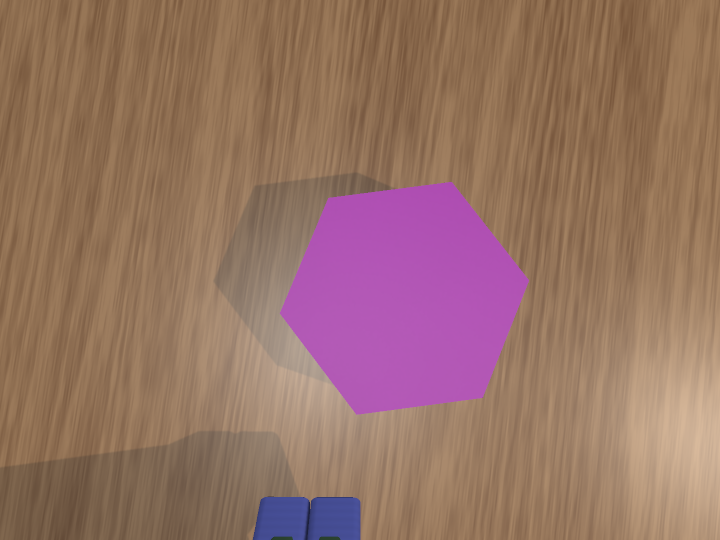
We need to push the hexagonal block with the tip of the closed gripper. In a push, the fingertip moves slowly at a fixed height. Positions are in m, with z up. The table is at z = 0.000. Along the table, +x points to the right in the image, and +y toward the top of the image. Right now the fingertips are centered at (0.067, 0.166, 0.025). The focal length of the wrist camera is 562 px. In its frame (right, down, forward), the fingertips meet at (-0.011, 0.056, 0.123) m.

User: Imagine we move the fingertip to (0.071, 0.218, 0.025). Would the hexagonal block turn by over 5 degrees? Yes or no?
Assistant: Yes
